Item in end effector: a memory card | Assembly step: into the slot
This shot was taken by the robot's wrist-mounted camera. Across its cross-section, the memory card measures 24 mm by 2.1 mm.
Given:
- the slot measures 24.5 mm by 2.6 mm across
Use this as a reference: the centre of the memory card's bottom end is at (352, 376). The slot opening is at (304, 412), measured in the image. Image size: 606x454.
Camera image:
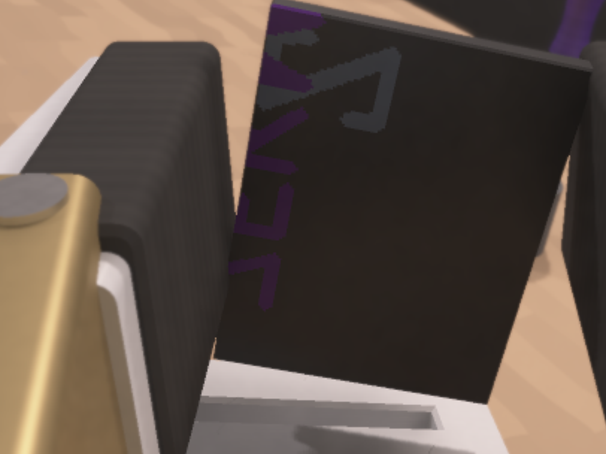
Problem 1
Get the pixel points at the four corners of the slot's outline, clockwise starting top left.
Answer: (162, 397), (432, 408), (439, 426), (161, 416)
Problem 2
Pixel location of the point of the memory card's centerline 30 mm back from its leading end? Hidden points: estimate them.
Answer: (429, 58)
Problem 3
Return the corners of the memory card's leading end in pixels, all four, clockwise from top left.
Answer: (216, 345), (484, 390), (486, 406), (212, 360)
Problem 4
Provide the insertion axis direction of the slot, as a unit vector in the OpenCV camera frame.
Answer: [-0.21, 0.90, 0.38]
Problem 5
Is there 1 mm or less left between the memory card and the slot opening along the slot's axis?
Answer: no
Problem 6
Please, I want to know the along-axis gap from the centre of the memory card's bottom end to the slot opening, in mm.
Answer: 4 mm
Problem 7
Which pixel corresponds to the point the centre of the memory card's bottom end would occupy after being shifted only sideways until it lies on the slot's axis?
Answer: (313, 371)
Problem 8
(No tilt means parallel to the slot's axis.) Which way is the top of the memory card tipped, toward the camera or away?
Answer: toward
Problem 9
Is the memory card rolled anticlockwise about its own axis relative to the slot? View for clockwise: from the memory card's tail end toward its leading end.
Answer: no
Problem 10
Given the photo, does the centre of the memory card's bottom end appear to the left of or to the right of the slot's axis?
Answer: right
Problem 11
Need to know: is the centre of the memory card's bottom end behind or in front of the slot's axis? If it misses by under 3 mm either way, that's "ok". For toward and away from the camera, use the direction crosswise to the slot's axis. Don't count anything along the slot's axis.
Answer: ok
